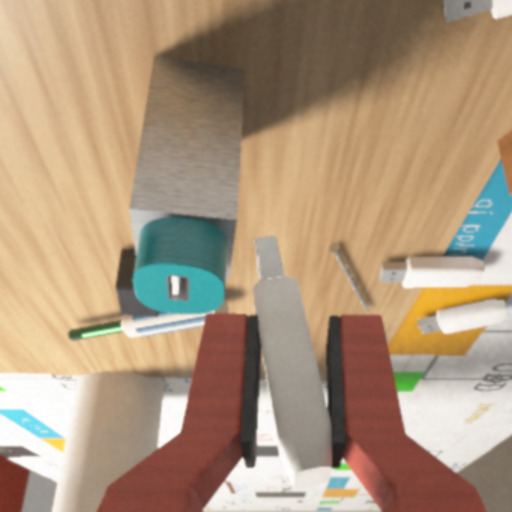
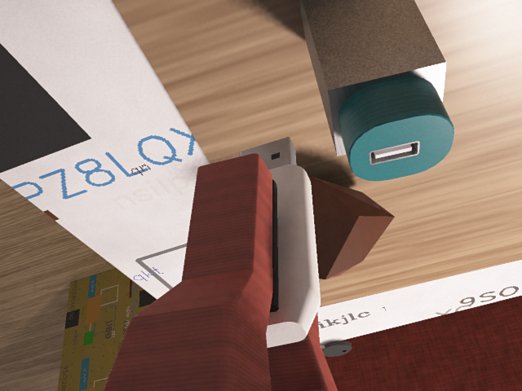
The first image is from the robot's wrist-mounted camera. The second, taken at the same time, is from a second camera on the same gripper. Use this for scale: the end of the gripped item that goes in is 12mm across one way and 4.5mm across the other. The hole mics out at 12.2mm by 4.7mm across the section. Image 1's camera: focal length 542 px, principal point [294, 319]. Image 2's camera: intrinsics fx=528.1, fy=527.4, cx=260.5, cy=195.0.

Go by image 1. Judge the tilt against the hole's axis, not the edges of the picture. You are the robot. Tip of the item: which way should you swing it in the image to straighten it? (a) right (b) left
a
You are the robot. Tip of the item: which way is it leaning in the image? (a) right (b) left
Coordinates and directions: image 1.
b
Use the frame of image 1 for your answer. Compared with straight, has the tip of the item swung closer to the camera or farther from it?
farther
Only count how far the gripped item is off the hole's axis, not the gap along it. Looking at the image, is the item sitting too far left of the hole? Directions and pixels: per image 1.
No
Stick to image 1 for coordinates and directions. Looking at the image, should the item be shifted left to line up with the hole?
Yes
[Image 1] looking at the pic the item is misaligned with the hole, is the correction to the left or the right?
to the left
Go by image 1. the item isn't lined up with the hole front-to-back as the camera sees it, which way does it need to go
back, away from the camera
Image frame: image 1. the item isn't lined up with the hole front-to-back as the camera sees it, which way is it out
forward, toward the camera
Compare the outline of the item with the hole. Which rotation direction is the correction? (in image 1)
Clockwise
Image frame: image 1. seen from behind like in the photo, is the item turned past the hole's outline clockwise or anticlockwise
anticlockwise
